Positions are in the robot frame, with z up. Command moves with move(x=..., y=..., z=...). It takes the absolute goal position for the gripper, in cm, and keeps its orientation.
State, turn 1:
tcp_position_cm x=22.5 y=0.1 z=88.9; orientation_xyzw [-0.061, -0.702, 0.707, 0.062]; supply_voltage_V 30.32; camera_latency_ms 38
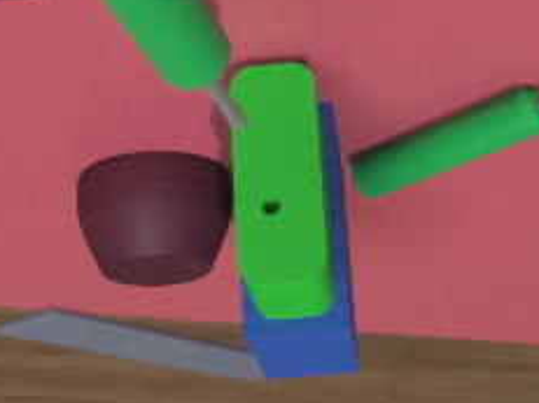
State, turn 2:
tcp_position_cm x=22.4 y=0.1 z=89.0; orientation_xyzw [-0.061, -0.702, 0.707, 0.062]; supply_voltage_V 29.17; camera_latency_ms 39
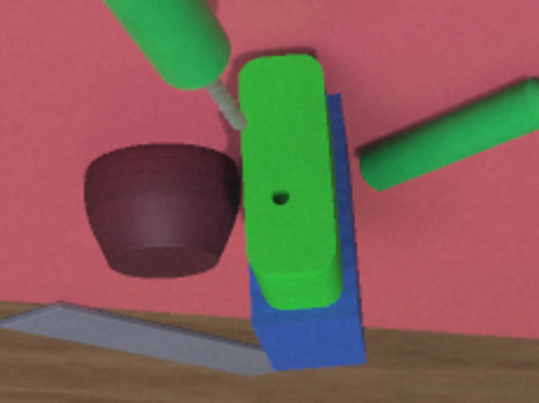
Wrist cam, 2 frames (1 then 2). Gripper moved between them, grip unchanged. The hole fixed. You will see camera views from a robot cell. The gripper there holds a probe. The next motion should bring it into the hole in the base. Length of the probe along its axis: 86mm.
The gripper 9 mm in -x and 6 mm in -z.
move(x=21.5, y=0.1, z=88.4)
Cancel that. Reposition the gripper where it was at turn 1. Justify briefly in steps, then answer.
Now at x=22.4 y=0.1 z=89.0
Move by x=0.1 y=0.0 z=-0.1
x: 22.4 + 0.1 = 22.5
y: 0.1 + 0.0 = 0.1
z: 89.0 - 0.1 = 88.9
So: move(x=22.5, y=0.1, z=88.9)
